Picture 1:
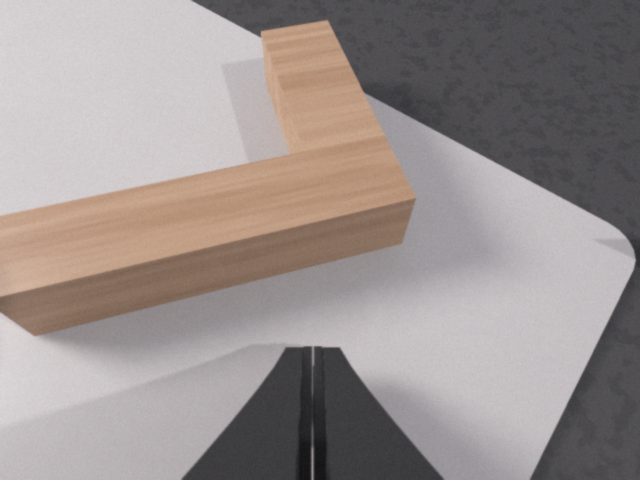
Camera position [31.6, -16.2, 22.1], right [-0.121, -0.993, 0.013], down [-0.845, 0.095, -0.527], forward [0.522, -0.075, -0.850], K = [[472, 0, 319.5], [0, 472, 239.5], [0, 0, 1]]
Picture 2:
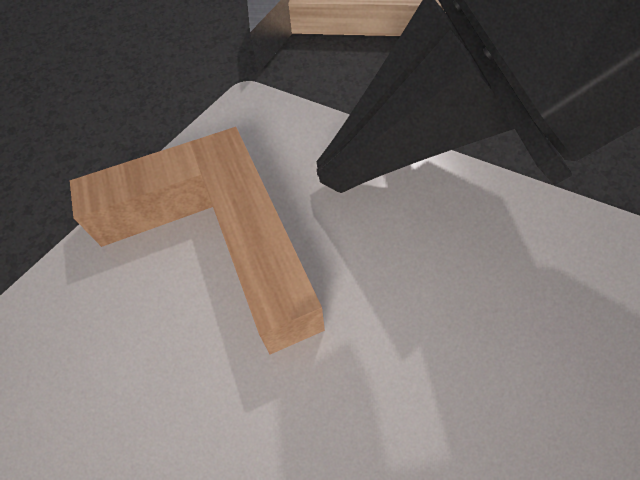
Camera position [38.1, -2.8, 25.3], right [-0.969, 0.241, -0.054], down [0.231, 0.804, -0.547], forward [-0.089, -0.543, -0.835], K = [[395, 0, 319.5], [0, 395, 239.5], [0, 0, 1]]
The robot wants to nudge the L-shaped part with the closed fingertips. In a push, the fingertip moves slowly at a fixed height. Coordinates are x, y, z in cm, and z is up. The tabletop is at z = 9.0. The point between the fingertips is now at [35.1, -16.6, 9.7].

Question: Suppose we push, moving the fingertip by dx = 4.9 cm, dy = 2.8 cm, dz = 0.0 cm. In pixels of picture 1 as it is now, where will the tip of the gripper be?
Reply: [205, 228]

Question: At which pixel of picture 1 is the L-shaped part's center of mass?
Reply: [255, 183]

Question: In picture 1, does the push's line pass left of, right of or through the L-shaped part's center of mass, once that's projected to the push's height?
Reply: Left of it

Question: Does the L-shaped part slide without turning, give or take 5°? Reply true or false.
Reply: false
